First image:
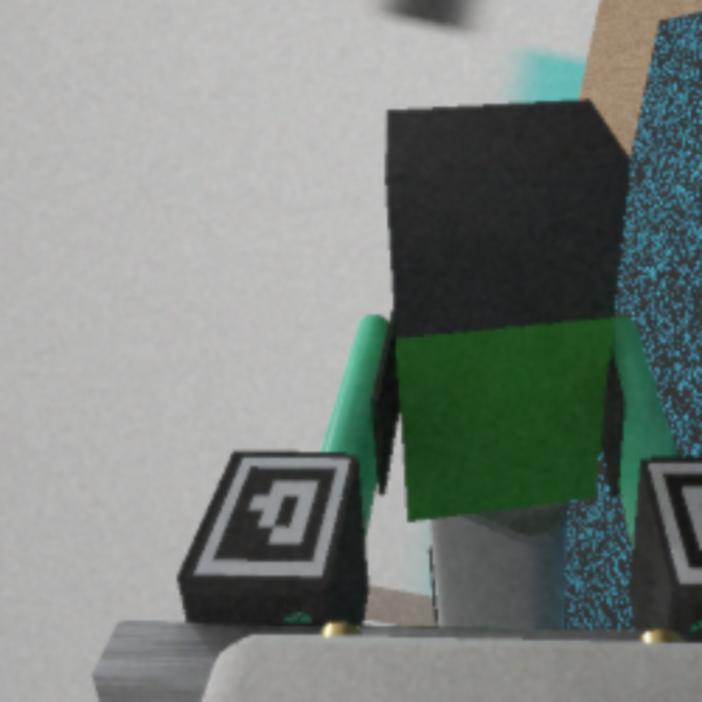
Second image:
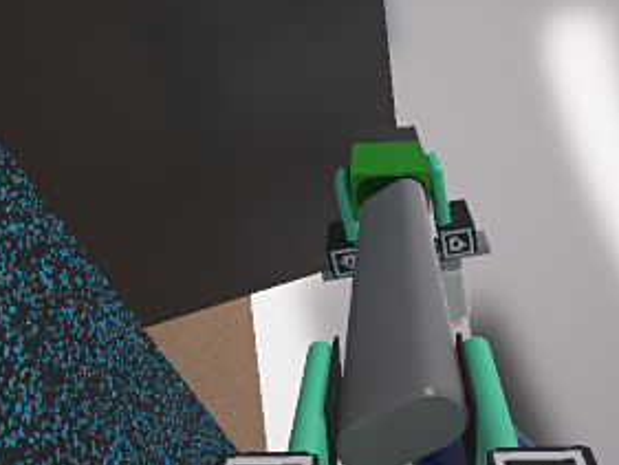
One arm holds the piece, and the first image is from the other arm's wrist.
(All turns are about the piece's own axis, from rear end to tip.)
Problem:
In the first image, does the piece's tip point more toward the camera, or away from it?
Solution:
toward

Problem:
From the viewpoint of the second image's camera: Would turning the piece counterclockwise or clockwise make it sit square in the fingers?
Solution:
clockwise
